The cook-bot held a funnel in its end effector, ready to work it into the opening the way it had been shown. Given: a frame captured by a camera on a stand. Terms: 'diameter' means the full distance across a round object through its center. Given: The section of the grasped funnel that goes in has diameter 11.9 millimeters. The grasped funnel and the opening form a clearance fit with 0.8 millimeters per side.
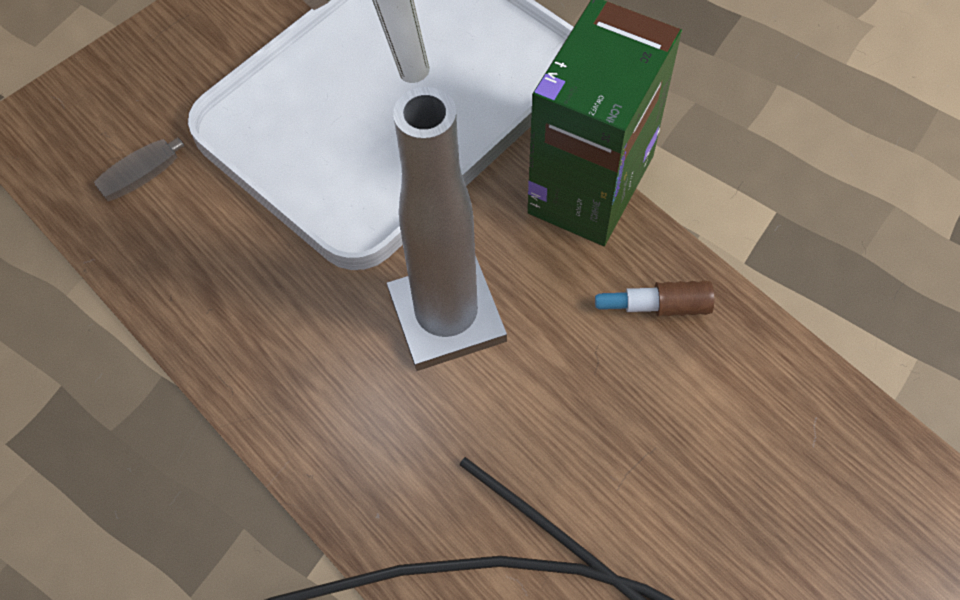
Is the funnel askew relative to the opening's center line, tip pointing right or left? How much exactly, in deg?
Right, 7°
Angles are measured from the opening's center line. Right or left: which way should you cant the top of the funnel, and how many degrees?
Right, 7 degrees
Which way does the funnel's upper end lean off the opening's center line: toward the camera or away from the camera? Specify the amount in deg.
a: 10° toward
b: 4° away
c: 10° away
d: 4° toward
b
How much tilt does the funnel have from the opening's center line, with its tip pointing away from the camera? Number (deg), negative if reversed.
-4
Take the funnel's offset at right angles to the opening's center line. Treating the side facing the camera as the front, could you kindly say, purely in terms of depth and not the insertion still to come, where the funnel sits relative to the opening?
Behind it
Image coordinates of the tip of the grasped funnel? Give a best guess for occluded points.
(414, 71)
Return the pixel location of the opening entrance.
(424, 112)
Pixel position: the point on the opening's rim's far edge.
(422, 95)
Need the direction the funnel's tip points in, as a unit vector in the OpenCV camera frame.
[0.15, 0.50, 0.85]
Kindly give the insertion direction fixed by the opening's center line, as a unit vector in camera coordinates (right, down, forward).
[0.02, 0.46, 0.89]
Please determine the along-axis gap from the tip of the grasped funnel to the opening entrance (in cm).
1.06 cm
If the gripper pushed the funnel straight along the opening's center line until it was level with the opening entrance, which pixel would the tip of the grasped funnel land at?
(417, 93)
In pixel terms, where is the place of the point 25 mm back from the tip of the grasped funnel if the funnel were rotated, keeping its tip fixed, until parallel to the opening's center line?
(407, 14)
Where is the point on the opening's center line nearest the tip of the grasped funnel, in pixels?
(422, 90)
